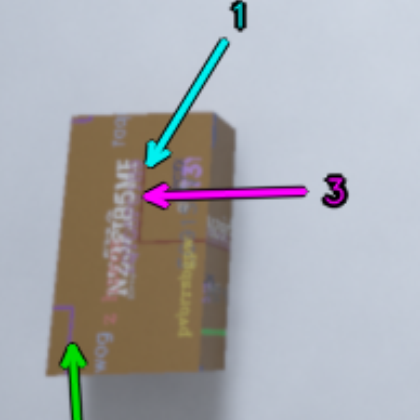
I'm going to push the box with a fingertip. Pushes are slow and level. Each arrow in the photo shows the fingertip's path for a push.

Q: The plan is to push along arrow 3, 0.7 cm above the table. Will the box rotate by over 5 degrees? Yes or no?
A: Yes
